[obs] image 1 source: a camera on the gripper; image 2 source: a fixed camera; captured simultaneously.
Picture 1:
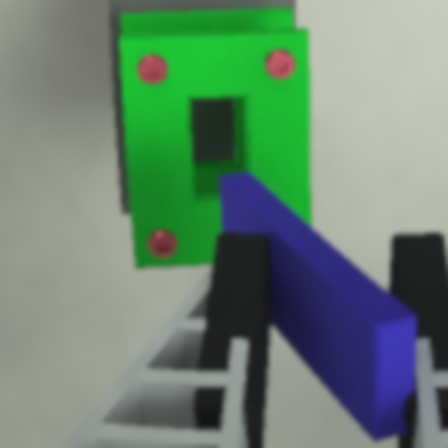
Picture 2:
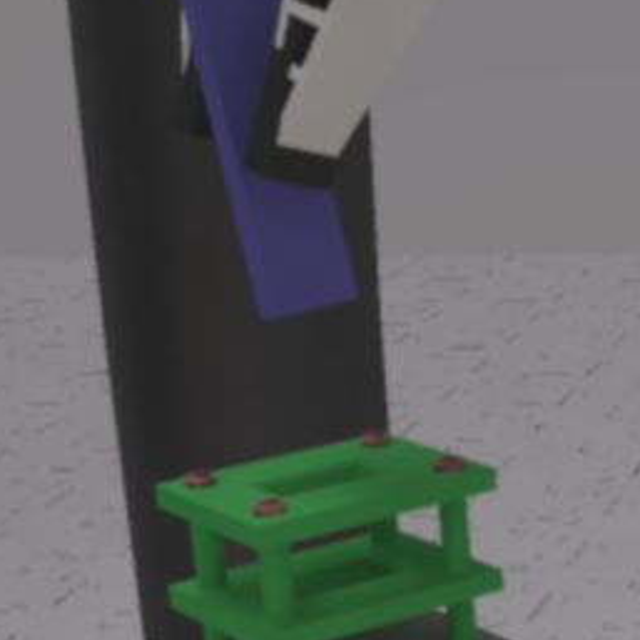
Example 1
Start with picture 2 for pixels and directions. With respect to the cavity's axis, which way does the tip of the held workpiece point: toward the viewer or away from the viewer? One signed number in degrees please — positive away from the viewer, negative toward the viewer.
-9
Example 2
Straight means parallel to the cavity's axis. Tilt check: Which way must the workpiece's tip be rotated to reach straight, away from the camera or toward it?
The tip must be rotated 9° away from the camera.
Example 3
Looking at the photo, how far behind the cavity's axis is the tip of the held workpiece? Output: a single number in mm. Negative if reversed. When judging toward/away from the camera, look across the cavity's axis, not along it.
0
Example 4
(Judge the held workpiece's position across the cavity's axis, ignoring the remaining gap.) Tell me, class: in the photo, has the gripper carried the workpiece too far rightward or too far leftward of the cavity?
It has carried it too far rightward.
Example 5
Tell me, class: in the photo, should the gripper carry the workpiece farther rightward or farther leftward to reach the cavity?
It should carry it farther leftward.
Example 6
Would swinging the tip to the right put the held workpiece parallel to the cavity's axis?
No
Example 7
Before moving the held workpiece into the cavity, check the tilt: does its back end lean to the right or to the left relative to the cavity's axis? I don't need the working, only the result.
Left
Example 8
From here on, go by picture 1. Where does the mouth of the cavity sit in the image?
(219,151)
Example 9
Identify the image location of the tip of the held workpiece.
(235,219)
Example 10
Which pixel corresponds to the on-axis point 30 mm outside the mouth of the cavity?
(237,220)
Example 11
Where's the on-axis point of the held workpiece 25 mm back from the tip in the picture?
(297,283)
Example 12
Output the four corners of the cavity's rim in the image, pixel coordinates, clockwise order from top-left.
(190,100), (244,98), (247,200), (194,203)
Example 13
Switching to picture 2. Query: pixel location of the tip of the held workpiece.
(310,309)
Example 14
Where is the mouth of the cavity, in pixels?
(321,477)
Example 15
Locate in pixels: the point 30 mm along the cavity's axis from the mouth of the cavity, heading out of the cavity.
(303,293)
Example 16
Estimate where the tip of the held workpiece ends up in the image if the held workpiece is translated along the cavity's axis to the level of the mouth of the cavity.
(326,476)
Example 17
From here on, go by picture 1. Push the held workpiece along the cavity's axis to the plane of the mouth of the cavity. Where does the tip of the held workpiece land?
(219,156)
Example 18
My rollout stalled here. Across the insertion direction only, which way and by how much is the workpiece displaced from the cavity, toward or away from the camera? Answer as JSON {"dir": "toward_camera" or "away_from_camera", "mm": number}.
{"dir": "away_from_camera", "mm": 1}
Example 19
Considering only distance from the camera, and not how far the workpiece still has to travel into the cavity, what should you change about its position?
Move it closer to the camera
